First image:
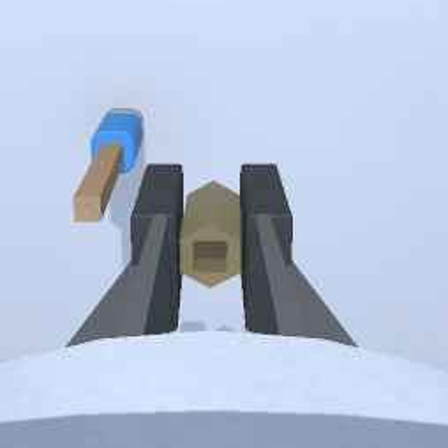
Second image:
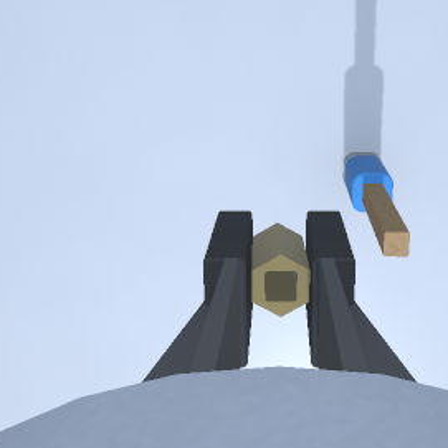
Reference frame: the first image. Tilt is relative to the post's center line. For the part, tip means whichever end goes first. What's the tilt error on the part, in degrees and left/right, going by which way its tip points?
2° right

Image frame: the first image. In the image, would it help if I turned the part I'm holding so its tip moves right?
No

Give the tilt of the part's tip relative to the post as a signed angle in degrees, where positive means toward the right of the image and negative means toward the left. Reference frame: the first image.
+2°

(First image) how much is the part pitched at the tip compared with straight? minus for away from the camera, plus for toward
+2°

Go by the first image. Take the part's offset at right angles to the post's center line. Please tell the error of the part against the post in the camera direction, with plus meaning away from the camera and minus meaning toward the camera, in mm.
-7.1 mm

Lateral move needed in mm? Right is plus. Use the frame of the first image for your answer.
-28.6 mm

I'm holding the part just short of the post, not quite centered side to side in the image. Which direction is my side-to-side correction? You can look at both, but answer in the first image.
Leftward.

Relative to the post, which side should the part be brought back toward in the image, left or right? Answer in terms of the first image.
Left
